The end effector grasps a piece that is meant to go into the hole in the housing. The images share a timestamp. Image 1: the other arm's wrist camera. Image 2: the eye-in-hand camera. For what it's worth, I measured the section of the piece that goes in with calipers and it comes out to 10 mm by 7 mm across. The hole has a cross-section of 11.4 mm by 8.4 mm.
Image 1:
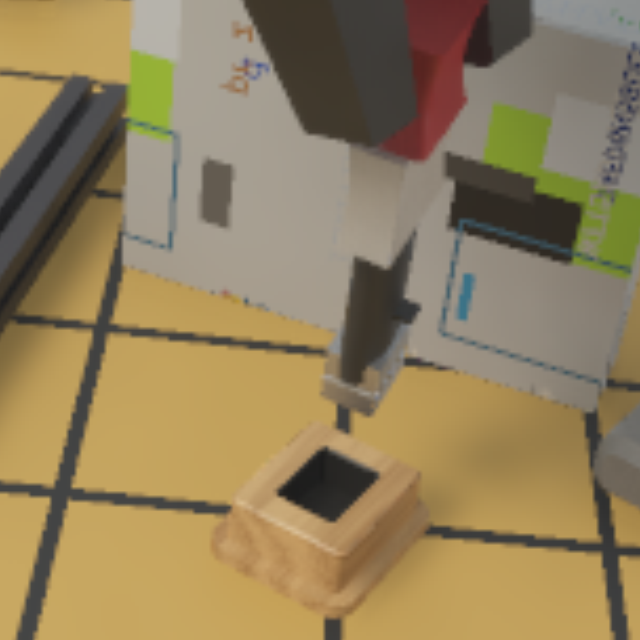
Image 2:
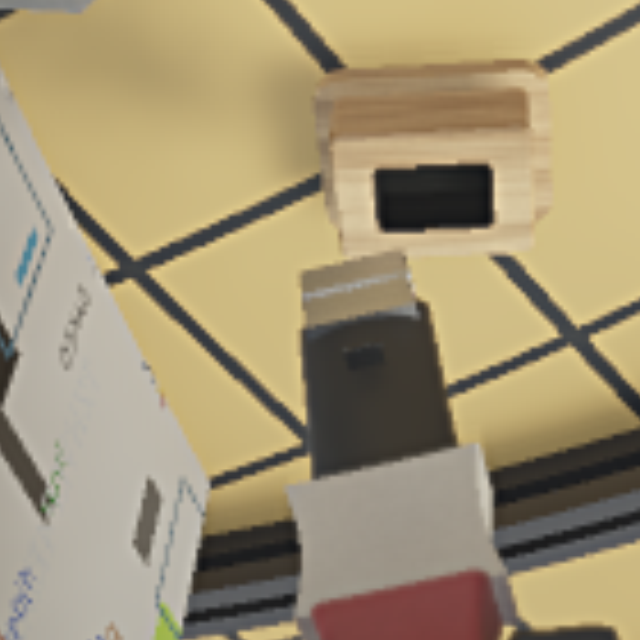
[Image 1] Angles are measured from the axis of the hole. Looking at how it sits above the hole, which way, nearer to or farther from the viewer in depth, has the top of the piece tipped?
Toward the viewer
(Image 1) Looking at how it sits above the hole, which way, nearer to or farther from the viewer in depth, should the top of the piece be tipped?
Away from the viewer
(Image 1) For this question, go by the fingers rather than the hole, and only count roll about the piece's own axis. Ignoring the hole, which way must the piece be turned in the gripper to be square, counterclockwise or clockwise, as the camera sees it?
It must be turned clockwise in the gripper.
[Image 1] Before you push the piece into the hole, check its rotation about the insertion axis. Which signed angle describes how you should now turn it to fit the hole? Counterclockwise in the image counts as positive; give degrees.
-8°
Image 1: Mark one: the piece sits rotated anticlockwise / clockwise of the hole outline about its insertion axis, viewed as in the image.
anticlockwise
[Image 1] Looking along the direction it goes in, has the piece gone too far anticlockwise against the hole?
Yes
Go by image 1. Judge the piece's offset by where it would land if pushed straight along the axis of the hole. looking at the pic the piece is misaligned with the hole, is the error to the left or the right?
to the right
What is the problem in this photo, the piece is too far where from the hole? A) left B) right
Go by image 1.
B
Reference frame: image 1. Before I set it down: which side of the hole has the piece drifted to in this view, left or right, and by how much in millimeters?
Right, 2.3 millimeters
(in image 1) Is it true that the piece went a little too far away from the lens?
Yes
